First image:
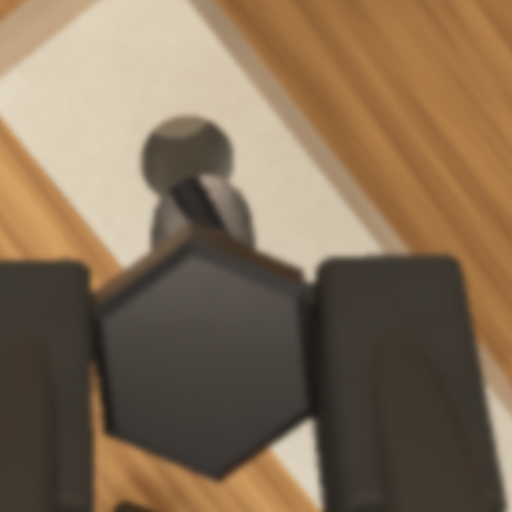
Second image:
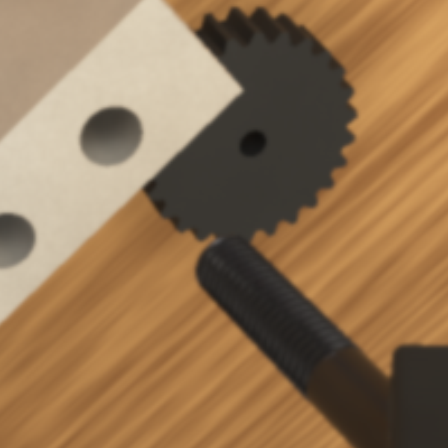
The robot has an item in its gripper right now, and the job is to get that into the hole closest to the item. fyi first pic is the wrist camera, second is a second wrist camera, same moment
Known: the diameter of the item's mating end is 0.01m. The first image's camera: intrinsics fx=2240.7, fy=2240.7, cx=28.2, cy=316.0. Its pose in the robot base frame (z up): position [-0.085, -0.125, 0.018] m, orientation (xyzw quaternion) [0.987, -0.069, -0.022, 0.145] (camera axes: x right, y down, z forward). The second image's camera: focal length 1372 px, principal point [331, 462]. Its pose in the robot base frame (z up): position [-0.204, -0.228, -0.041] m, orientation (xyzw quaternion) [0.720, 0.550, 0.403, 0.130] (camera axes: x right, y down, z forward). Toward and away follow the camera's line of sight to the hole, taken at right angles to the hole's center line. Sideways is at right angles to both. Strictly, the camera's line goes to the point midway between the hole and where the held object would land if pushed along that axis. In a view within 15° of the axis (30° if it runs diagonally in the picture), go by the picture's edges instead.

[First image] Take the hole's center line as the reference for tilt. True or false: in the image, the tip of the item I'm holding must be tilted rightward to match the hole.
False
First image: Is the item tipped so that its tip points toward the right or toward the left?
Its tip points toward the right.
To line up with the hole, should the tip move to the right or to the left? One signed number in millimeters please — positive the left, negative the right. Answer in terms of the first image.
-0.4
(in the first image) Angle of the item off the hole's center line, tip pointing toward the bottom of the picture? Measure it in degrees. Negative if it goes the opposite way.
5
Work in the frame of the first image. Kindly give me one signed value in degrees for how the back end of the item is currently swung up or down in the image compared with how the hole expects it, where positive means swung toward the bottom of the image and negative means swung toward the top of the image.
-5°
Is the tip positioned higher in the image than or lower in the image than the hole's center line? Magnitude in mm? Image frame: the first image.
higher, 3.0 mm
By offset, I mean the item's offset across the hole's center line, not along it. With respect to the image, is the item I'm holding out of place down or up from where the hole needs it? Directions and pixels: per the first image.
up
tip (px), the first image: [202, 223]
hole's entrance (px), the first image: [187, 161]
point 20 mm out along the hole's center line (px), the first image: [195, 202]
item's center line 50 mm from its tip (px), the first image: [204, 328]
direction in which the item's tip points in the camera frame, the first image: [0.07, -0.20, 0.98]
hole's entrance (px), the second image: [111, 136]
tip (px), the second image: [223, 263]
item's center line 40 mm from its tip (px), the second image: [370, 412]
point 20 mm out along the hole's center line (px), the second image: [154, 198]
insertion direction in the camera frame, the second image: [-0.44, -0.63, 0.64]
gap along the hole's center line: 40.5 mm
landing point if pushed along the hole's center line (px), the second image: [128, 131]
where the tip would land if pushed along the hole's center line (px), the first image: [184, 136]
